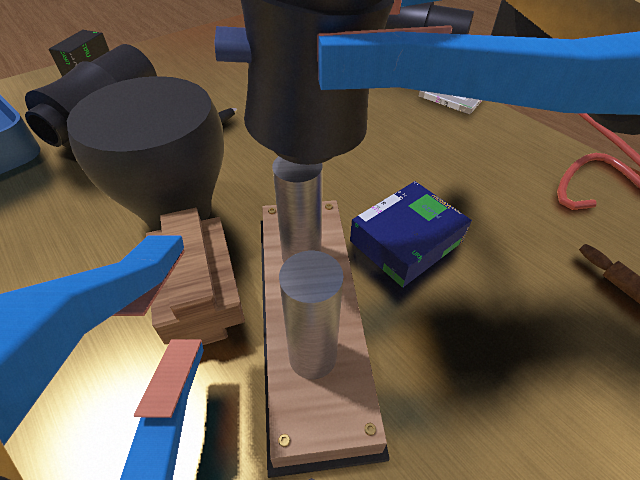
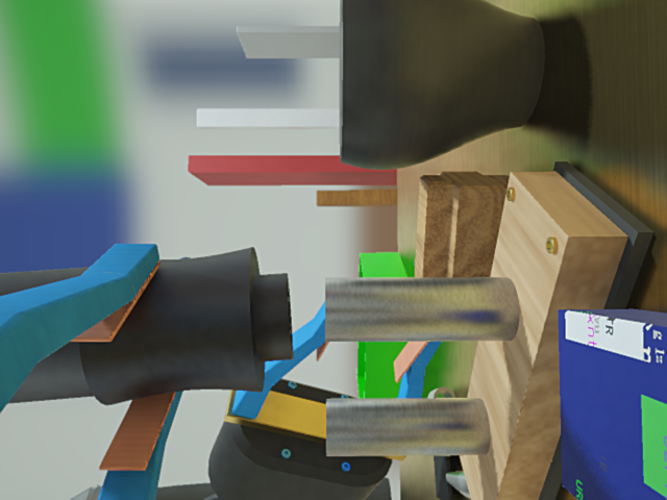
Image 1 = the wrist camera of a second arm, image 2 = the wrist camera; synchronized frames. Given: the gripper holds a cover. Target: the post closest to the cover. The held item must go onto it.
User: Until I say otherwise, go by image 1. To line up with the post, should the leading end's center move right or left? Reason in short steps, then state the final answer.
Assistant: Leading end at (304, 142), post at (297, 165)
Gap along the axis ≈ 11.2 mm
Pushed straight on, it lands at (305, 165)
Its miss has a component of 7.8 px right
Scale that way ≈ 2.41 px/mm
Offset = 7.8 / 2.41 = 3.2 mm
Answer: Left
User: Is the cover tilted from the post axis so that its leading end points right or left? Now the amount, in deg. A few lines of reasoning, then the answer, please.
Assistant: Leading end at (304, 142)
30 mm back along its center line: (310, 69)
If it were straight, that would be at (302, 68)
The difference has a component of 7.9 px right
At about 2.96 px/mm, that's 7.9 / 2.96 = 2.7 mm
Its back end leans asin(2.7 / 30) = 5° that way, so its leading end points left
Answer: Left, 5°
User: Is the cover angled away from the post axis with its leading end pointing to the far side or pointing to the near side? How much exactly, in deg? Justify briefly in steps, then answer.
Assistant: If it were straight, the cover would be seen about 55° from end-on
It's seen about 54° from end-on
Its back end leans 55 - 54 = 1° to the near side, so its leading end points to the far side
Answer: Far side, 1°
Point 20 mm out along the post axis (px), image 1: (295, 123)
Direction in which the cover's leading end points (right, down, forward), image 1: [-0.11, 0.64, 0.76]
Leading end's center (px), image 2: (290, 315)
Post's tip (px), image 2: (325, 309)
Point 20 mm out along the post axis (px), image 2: (264, 309)
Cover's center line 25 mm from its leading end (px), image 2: (211, 321)
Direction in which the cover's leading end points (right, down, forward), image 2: [1.00, -0.07, 0.07]
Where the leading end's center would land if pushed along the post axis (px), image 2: (325, 315)
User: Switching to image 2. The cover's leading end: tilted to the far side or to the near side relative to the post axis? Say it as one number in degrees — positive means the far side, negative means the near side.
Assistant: +3
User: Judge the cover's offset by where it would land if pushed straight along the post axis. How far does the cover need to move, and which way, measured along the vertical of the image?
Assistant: 1.9 mm toward the top
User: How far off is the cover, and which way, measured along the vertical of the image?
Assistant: 1.9 mm toward the bottom
